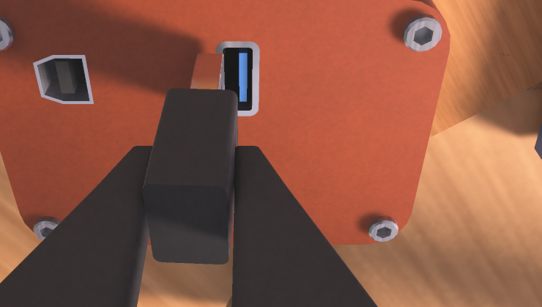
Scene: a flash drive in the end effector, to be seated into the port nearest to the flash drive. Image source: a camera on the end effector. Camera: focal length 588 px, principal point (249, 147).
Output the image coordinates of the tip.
(211, 83)
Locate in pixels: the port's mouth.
(237, 80)
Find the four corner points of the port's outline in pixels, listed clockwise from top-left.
(222, 47), (252, 47), (252, 110), (224, 110)
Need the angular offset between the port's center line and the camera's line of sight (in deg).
30
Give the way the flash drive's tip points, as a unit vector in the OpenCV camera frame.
[0.04, -0.65, 0.76]
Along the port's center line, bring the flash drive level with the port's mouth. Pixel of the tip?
(211, 78)
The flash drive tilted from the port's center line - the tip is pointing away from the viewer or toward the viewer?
toward
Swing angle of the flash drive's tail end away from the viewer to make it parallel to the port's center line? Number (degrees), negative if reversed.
-4
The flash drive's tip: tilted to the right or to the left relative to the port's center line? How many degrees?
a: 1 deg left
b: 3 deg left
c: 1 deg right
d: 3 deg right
d
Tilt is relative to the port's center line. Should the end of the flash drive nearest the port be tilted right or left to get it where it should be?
left
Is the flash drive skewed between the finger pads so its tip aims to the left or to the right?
right
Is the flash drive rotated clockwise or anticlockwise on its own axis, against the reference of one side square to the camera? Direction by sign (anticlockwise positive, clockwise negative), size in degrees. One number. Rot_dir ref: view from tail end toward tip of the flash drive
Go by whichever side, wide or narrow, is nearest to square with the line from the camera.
10
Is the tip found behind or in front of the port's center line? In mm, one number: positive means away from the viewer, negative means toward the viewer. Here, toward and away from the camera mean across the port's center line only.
-0.1
